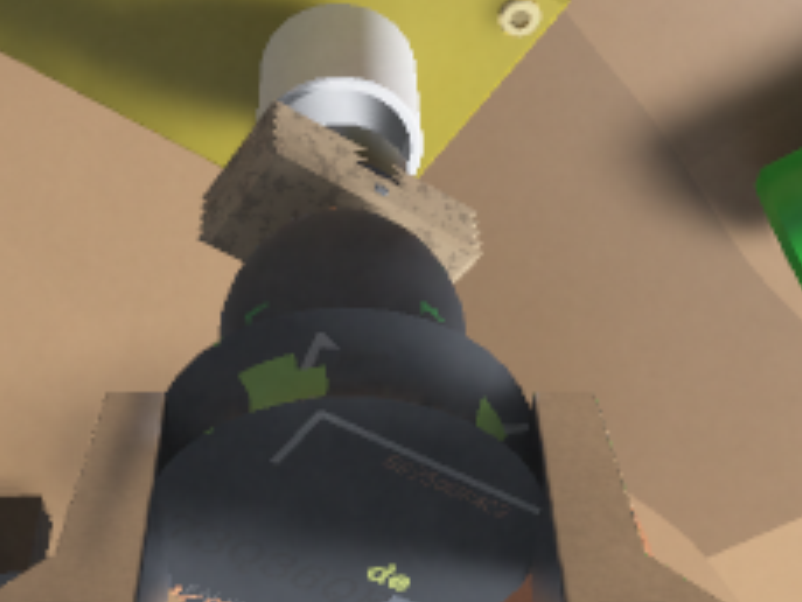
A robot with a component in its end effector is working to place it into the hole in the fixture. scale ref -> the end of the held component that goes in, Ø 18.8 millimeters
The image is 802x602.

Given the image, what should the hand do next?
It's lined up and straight, so push it straight in.
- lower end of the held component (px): (340, 178)
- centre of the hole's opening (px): (339, 150)
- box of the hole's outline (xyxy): [267, 88, 410, 207]
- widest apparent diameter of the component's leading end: 131 px
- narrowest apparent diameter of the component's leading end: 106 px
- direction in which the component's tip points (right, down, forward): [-0.01, -0.70, 0.71]
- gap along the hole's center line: 6.5 mm
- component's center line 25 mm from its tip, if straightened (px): (342, 300)
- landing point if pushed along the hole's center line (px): (340, 151)
